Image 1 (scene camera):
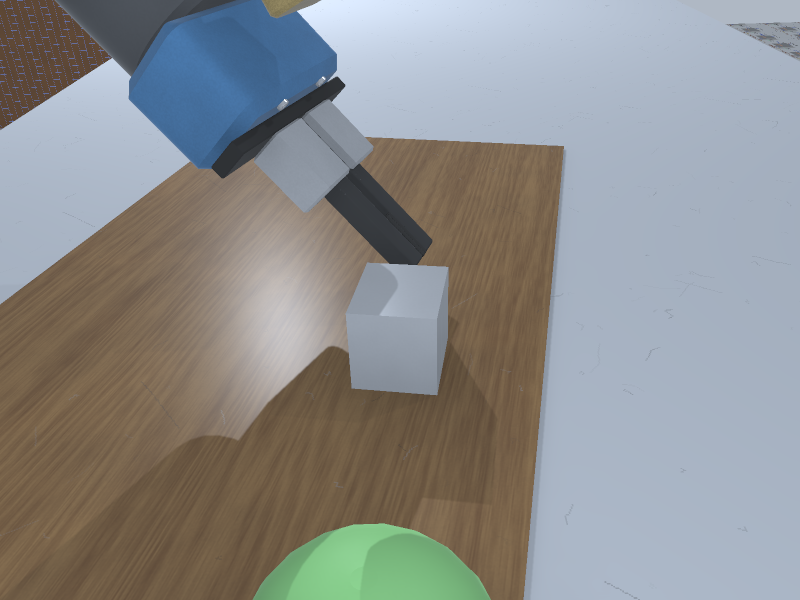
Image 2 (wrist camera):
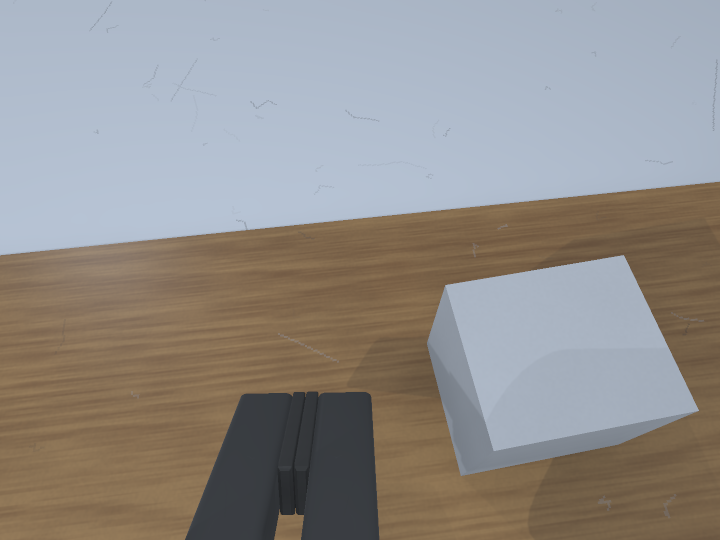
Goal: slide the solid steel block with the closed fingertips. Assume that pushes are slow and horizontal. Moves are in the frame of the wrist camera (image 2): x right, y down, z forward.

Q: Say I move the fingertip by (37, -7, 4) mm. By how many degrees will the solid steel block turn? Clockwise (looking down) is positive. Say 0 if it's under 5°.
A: 0

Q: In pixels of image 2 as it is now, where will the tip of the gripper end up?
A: (495, 373)

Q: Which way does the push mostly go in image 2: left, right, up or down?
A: right
